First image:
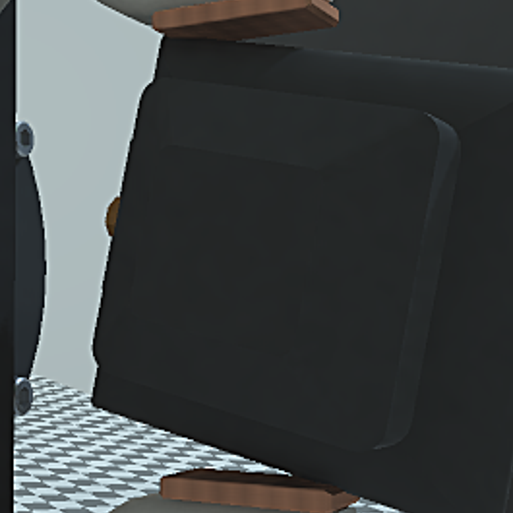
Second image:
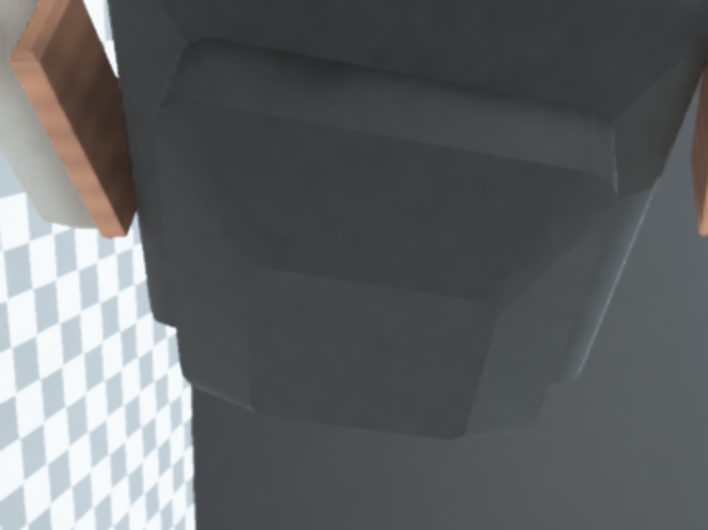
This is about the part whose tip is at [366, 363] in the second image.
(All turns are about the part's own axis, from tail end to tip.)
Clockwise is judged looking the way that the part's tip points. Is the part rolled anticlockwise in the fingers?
yes
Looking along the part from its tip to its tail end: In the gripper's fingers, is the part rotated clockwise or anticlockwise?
clockwise
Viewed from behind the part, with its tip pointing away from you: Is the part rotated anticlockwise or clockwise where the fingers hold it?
anticlockwise
